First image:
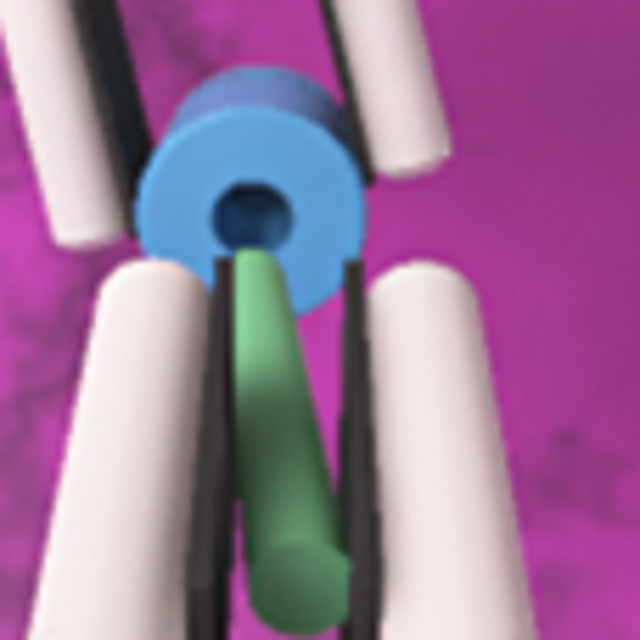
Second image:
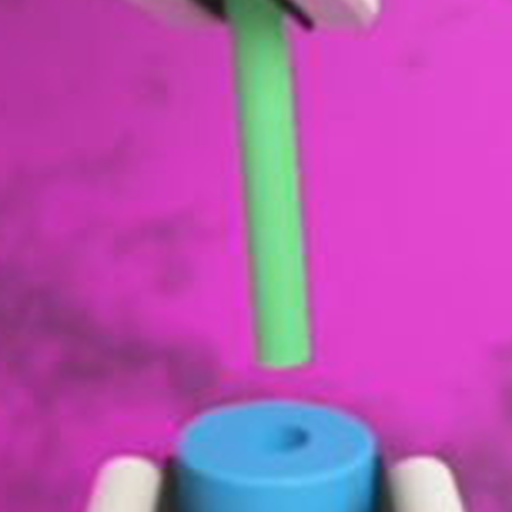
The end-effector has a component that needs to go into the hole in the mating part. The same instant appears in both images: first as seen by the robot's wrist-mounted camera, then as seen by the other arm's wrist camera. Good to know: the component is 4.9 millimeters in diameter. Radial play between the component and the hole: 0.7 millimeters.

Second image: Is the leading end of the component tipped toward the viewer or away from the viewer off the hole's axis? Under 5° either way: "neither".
neither
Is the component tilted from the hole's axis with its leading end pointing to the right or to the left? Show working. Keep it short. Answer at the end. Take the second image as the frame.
Leading end at [280, 357]
30 mm back along its center line: [255, 19]
If it were straight, that would be at [280, 19]
The difference has a component of 25.4 px to the left
At about 11.79 px/mm, that's 25.4 / 11.79 = 2.2 mm
Its tail end leans asin(2.2 / 30) = 4° that way, so its leading end points to the right
Answer: right
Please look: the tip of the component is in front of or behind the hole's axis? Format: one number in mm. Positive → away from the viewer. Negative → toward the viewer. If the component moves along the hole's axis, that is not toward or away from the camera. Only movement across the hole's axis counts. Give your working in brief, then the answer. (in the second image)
The second image: leading end at [280, 357], hole at [274, 437]
The first image: leading end at [252, 282], hole at [252, 219]
Let g be the gap along the axis, d the offset away from the second image's camera, and s the offset to the right in the second image
s ≈ 0.5 mm
In the second image it looks 7.2 mm out along the axis: 0.91 g + 0.42 d = 7.2
In the first image it looks 4.6 mm out along the axis: 0.23 g + 0.9 d + 0.37 s = 4.6
Solving: g = 6.4 mm, d = 3.3 mm
Answer: 3.3
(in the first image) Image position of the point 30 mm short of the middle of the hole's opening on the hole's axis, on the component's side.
[234, 331]
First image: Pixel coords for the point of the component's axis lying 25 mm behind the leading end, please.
[269, 391]
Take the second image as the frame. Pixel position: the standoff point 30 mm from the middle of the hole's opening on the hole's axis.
[274, 99]
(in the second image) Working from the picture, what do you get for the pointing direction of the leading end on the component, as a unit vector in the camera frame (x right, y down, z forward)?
[0.07, 0.99, 0.13]
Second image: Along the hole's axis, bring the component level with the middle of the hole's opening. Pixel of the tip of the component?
[280, 422]
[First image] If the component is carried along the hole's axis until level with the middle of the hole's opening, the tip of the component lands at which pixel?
[255, 260]
